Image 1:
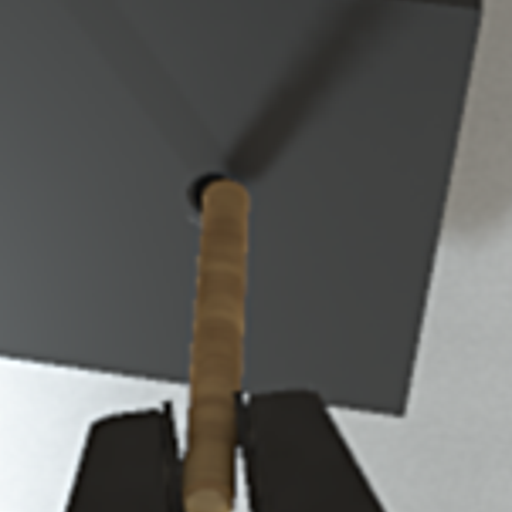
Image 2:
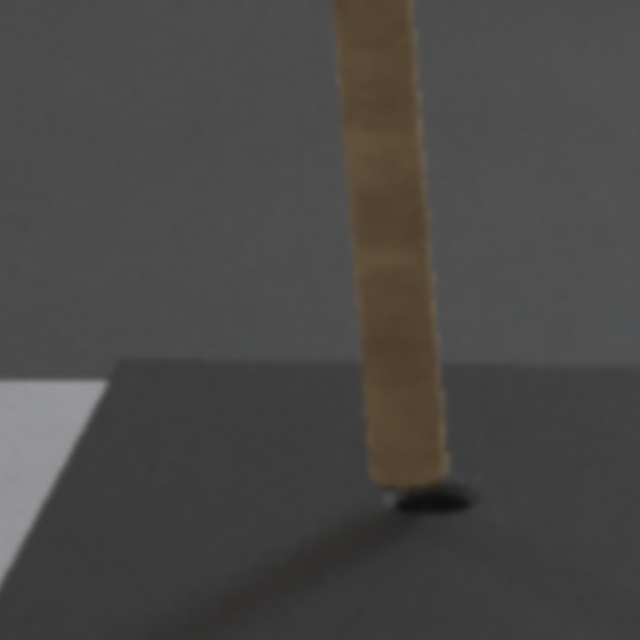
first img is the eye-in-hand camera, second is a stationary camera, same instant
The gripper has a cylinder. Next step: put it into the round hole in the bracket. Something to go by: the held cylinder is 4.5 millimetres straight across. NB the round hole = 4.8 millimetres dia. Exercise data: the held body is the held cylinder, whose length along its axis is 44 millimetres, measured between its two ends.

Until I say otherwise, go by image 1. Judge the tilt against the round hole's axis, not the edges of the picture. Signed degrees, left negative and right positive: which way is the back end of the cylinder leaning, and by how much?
+3.1°

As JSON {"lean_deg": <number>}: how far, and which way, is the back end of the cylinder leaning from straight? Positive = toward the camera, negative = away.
{"lean_deg": 1.8}

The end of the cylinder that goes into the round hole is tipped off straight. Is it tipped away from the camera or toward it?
away

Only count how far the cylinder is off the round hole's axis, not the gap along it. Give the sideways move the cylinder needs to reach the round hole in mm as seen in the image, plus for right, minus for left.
-1.1 mm

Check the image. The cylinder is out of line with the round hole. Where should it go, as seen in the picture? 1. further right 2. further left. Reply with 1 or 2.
2

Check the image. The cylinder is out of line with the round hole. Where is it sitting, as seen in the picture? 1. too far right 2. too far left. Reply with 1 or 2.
1

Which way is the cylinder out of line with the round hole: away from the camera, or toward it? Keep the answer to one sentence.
It is out of line toward the camera.

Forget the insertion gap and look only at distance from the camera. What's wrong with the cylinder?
Too close to the camera.

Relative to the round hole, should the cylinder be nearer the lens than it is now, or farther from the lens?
Farther
